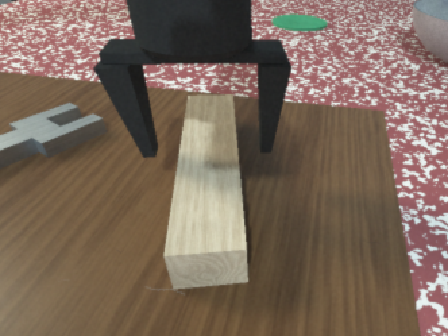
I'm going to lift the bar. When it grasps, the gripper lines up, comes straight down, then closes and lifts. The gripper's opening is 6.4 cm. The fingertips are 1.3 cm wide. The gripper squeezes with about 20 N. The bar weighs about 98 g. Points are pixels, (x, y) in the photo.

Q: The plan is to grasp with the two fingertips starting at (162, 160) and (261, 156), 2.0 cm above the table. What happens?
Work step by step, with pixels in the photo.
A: Way in: clear.
The fingers overlap it by 0.5 cm from their tips.
Width at the pads: 3.6 cm
Once gripped, the pads press on it head-on.
Weight: about 98 g
Center of mass: (210, 167), 0.1 cm horizontally from the middle of where it's gripped
The pads can hold that.
Answer: It's held firmly, and lifts cleanly.
